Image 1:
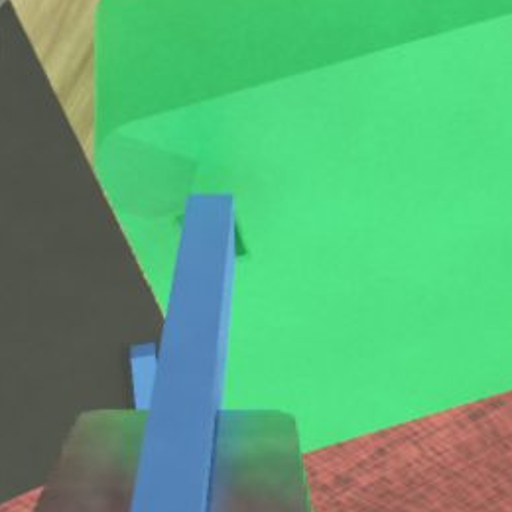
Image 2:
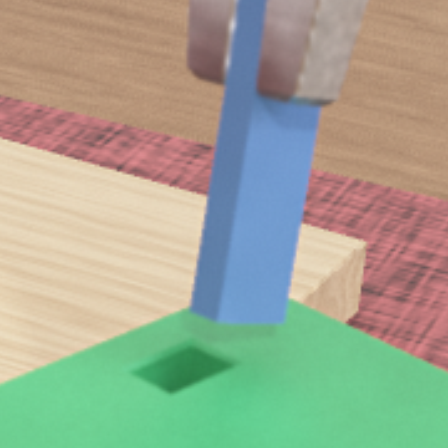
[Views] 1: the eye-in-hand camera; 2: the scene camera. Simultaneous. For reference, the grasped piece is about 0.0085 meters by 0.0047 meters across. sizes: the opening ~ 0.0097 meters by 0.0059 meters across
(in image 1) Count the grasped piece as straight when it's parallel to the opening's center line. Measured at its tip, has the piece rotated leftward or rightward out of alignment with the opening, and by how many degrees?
Rightward, 9.9°
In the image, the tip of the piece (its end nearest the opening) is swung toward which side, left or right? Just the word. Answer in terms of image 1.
right
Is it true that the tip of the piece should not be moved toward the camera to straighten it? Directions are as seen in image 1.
No
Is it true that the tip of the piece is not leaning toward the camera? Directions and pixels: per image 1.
Yes
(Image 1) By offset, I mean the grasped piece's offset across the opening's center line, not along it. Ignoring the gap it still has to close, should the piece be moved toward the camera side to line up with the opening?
No
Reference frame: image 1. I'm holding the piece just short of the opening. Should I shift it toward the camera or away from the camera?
I should shift it away from the camera.
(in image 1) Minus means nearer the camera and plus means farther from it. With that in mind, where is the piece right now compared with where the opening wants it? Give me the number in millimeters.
-6.5 mm
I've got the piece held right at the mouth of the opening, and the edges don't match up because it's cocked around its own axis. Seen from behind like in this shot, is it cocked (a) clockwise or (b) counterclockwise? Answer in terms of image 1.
a
